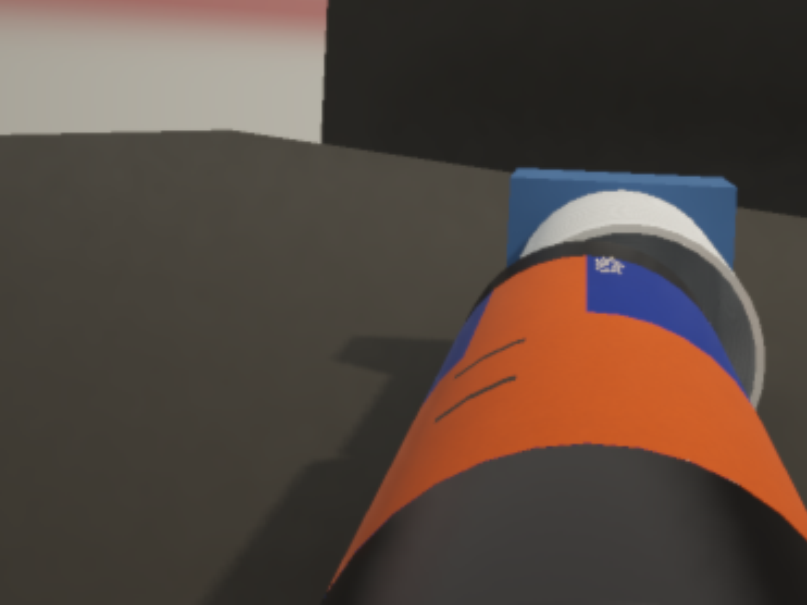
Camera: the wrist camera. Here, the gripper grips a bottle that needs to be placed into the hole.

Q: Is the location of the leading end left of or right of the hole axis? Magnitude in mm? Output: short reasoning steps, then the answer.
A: Leading end at [587, 367], hole at [627, 360]
Gap along the axis ≈ 4.9 mm
Pushed straight in, it lands at [587, 357]
Its miss has a component of 40.2 px left
Scale that way ≈ 5.01 px/mm
Offset = 40.2 / 5.01 = 8.0 mm
Answer: 8.0 mm left
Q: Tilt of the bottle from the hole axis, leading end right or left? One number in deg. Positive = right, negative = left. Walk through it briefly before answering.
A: Leading end at [587, 367]
50 mm back along its center line: [587, 520]
If it were straight, that would be at [587, 520]
The difference has a component of 0.0 px left
At about 7.98 px/mm, that's 0.0 / 7.98 = 0.0 mm
Its rear end leans asin(0.0 / 50) = 0° that way
Answer: 0
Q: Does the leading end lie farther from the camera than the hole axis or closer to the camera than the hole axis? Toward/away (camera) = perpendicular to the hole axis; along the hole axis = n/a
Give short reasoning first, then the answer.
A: Leading end at [587, 367], hole at [627, 360]
Gap along the axis ≈ 4.9 mm
Pushed straight in, it lands at [587, 357]
Its miss has a component of 6.1 px closer to the camera
Scale that way ≈ 5.01 px/mm
Offset = 6.1 / 5.01 = 1.2 mm
Answer: Closer
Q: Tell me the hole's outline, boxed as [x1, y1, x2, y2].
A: [500, 233, 755, 488]
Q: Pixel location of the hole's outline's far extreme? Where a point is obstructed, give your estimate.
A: [637, 488]
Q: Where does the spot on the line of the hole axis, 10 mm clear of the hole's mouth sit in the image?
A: [630, 380]
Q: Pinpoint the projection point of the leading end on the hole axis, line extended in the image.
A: [629, 370]
